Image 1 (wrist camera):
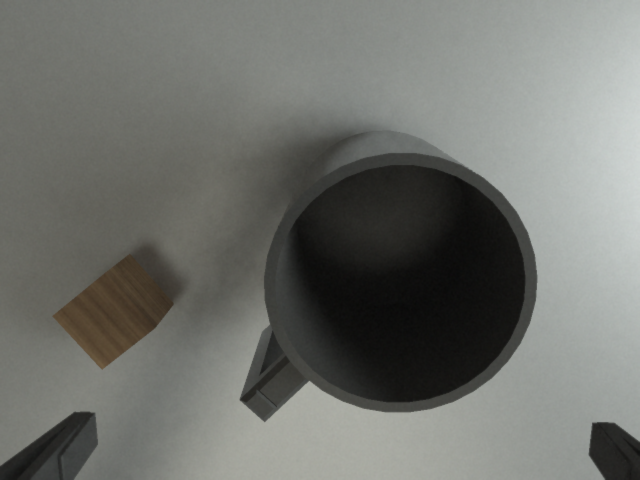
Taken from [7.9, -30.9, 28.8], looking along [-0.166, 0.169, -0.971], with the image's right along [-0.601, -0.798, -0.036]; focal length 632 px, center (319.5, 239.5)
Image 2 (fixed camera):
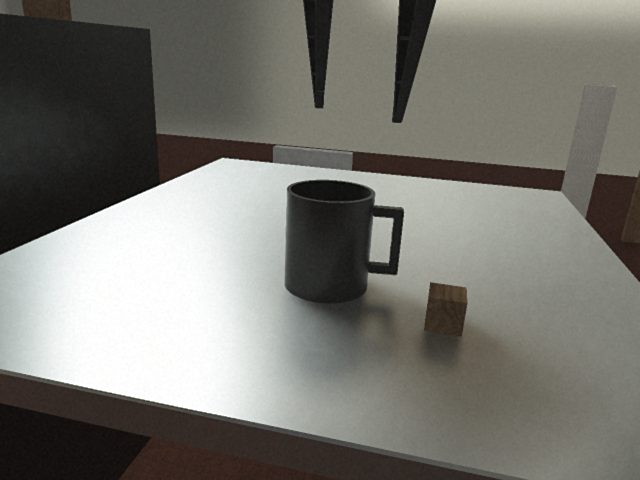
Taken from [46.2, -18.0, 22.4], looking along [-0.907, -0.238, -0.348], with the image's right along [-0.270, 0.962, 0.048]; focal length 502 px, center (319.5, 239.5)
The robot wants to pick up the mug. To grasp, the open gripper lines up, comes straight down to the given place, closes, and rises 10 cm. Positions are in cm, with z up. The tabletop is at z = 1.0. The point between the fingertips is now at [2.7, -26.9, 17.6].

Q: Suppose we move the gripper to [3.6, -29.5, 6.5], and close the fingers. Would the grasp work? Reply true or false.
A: true

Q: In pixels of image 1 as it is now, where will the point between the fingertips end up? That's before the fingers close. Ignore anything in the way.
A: [385, 211]

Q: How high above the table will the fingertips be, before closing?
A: 5.5 cm

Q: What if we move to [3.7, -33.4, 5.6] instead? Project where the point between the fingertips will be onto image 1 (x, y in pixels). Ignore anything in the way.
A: [469, 140]

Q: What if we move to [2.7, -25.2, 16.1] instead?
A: [279, 435]

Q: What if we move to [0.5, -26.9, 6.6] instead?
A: [376, 318]

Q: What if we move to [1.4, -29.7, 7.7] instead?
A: [428, 262]

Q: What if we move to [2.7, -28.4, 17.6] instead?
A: [404, 390]

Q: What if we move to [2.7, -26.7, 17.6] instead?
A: [333, 437]
